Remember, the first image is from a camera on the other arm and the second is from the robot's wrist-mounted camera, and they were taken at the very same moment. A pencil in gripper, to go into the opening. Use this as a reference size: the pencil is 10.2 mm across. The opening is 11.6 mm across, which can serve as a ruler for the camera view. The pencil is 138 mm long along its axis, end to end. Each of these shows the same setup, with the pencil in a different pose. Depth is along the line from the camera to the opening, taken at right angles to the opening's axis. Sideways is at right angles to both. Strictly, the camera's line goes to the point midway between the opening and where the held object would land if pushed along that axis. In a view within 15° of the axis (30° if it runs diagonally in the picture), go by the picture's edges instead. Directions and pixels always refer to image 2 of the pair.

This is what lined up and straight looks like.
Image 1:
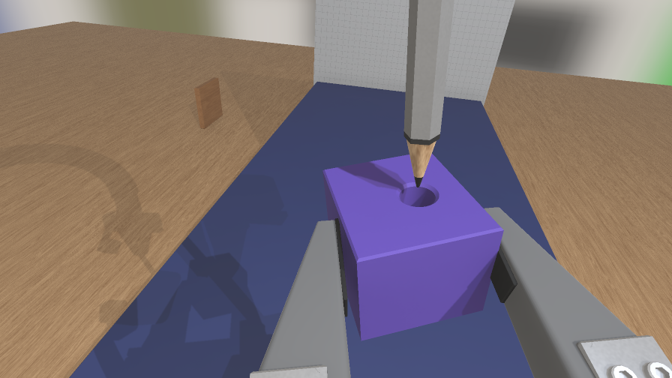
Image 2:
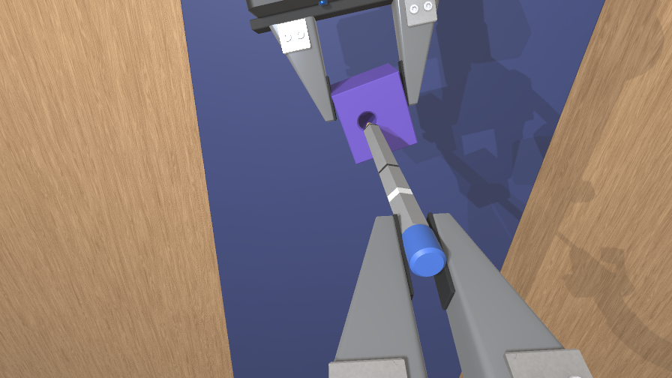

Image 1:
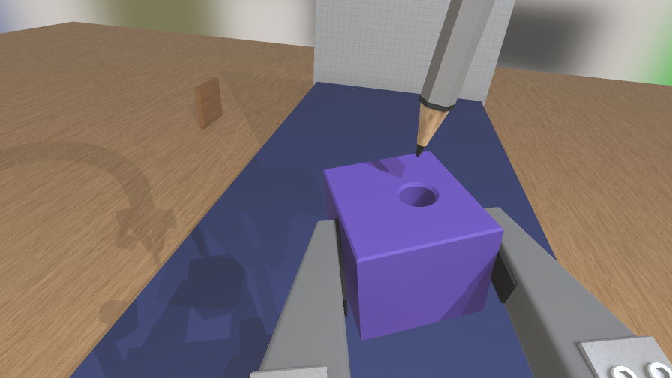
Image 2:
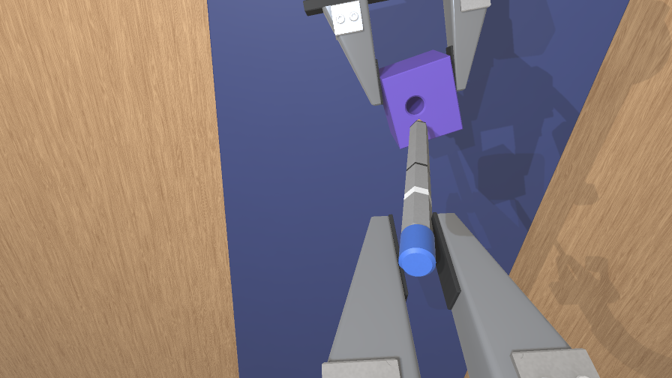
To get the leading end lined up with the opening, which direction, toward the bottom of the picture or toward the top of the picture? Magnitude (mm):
6 mm up
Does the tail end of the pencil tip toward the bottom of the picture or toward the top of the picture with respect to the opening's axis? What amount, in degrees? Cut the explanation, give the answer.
1 deg down
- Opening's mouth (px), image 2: (415, 106)
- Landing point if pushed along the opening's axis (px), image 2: (414, 115)
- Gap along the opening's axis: 11 mm

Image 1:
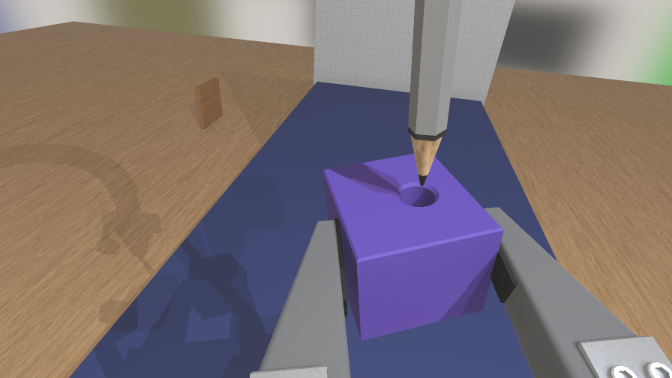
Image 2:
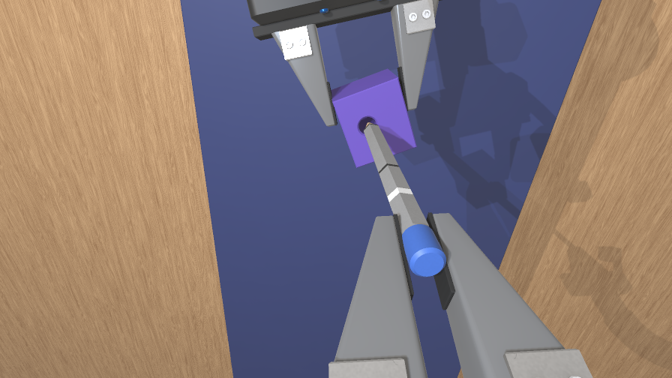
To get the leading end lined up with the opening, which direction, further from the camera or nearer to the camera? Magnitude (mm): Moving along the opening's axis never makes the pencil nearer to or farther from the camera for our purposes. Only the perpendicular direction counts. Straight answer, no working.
4 mm further
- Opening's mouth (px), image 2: (367, 126)
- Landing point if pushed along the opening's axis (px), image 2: (367, 120)
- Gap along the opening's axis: 6 mm

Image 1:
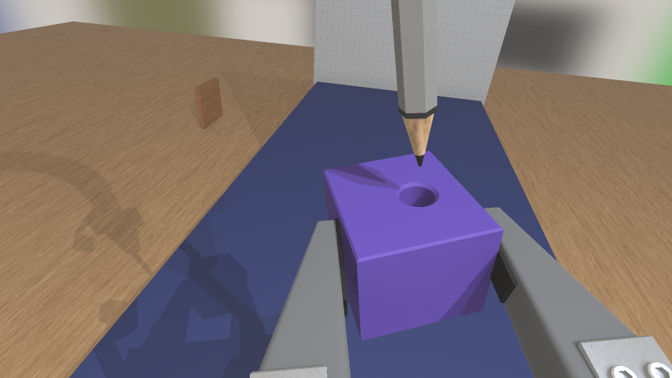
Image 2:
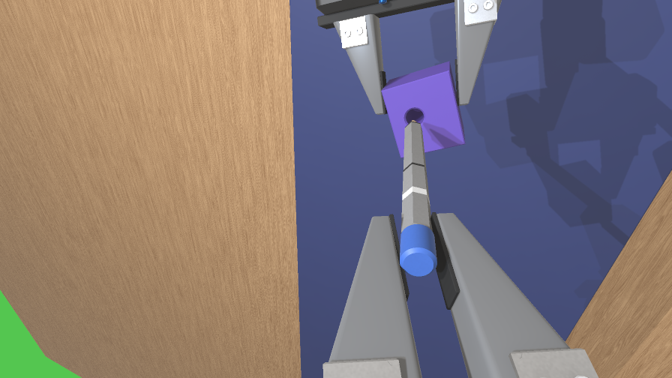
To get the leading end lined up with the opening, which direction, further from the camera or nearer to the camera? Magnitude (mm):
2 mm further
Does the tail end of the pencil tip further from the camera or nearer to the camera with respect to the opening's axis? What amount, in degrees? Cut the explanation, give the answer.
2 deg nearer
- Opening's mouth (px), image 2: (414, 117)
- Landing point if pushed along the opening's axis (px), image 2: (414, 115)
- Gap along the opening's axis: 12 mm
